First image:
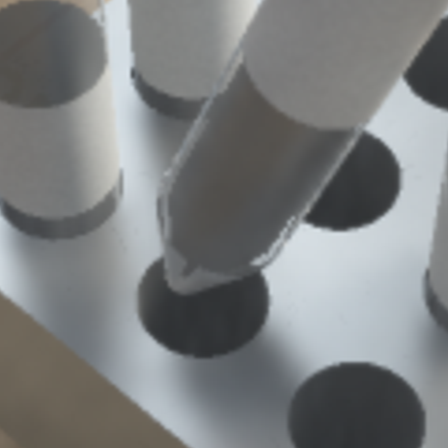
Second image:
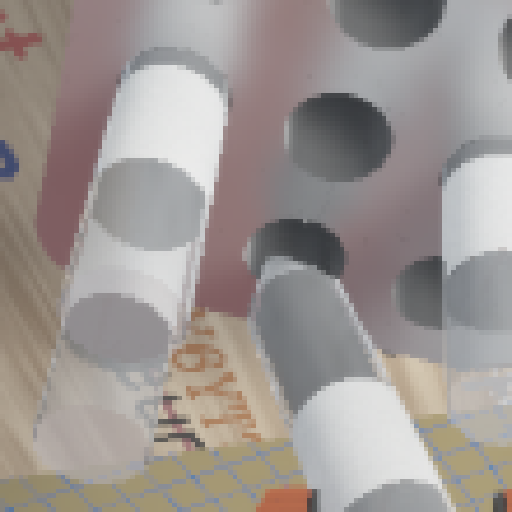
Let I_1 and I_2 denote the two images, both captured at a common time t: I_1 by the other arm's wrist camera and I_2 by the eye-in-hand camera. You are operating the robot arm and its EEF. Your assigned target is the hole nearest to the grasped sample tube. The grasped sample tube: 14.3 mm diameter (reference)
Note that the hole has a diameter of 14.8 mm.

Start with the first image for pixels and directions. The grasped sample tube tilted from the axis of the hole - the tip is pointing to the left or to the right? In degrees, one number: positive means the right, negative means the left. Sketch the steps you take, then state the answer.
Tip at (182, 280)
30 mm back along its center line: (280, 121)
If it were straight, that would be at (174, 111)
The difference has a component of 106.5 px to the right
At about 10.43 px/mm, that's 106.5 / 10.43 = 10.2 mm
Its tail end leans asin(10.2 / 30) = 20° that way, so its tip points to the left
So: -20
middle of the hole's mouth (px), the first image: (202, 299)
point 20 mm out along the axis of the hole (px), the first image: (199, 194)
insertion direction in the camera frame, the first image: [-0.03, 0.47, 0.88]
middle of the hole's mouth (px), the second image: (295, 257)
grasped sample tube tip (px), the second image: (277, 265)
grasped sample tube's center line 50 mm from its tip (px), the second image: (373, 483)
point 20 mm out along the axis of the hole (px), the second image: (286, 354)
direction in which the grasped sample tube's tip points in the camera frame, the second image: [-0.30, -0.54, 0.79]
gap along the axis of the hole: 2.0 mm
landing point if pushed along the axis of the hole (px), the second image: (278, 256)
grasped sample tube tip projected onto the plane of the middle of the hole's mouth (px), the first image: (182, 290)
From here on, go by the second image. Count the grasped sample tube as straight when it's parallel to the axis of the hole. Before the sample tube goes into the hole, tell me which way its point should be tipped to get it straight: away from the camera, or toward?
Toward
